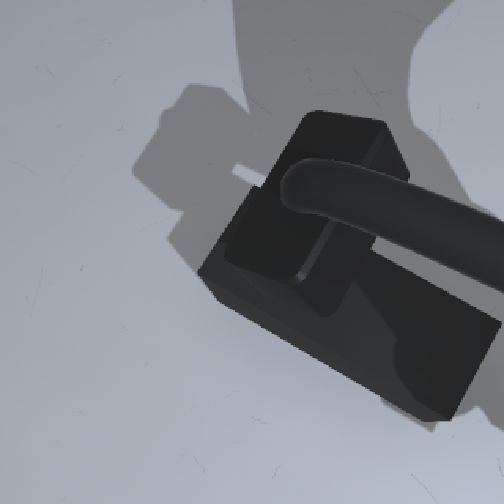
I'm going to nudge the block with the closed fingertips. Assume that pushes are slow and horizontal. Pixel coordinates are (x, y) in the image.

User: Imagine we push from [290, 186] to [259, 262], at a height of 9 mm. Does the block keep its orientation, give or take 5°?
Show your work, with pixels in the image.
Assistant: In the image, it goes mostly down.
The center of mass is at [344, 311]. Projected to the push's height, it's at [342, 319].
The push's line passes left of the center of mass.
Pushing down, left of the center of mass, turns it counterclockwise.
Answer: No.
